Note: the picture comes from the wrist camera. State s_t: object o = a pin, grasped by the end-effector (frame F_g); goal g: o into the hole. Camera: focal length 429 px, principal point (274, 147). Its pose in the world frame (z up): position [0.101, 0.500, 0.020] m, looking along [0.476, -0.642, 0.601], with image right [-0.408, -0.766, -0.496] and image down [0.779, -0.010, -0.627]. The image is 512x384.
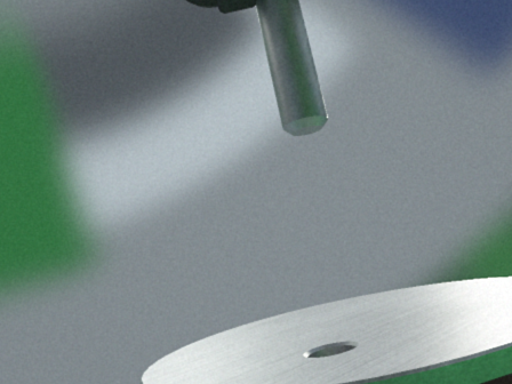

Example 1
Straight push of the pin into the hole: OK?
Not yet. Tilt the pin's tail end 2° farther from the camera, pivoting on its tip. Shift the pin 4.7 mm left and 7.2 mm farther from the camera. Then guide it straight in.
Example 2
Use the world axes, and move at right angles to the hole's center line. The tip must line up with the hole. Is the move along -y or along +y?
-y
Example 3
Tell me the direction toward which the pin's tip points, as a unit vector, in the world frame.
[0.55, -0.02, -0.83]
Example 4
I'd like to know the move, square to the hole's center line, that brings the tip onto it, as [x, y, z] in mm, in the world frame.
[7.1, -1.8, 4.5]
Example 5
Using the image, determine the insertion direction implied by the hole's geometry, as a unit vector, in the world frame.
[0.53, 0.00, -0.85]
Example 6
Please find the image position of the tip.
(307, 130)
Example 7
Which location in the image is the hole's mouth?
(331, 349)
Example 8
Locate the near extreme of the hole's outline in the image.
(331, 354)
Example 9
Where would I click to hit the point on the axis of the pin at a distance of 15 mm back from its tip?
(289, 57)
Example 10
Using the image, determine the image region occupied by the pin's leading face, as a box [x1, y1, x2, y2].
[291, 125, 322, 136]
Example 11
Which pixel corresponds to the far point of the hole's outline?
(330, 344)
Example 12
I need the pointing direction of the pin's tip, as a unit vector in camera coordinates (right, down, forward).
[0.20, 0.95, -0.22]
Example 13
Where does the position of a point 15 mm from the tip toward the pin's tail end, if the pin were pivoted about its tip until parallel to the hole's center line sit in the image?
(289, 59)
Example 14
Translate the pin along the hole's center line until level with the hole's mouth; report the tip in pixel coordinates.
(360, 352)
